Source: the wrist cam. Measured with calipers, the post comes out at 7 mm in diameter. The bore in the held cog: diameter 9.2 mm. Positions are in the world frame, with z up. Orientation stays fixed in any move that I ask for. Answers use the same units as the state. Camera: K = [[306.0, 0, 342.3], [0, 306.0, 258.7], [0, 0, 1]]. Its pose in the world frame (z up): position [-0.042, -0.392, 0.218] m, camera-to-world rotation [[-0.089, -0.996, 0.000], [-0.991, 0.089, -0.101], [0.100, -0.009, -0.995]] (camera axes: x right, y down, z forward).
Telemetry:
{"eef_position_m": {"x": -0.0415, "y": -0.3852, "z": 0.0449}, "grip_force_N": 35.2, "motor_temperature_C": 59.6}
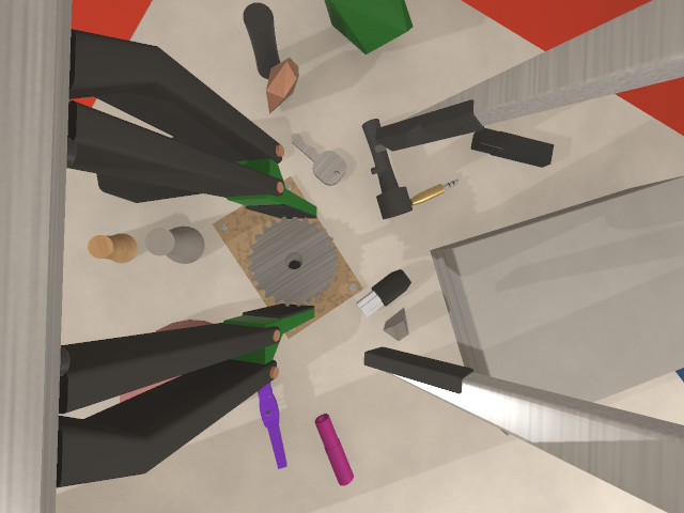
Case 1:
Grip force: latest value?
35.2 N
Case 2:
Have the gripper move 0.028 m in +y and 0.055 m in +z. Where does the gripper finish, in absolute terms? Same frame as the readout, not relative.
{"x": -0.0415, "y": -0.3572, "z": 0.0999}
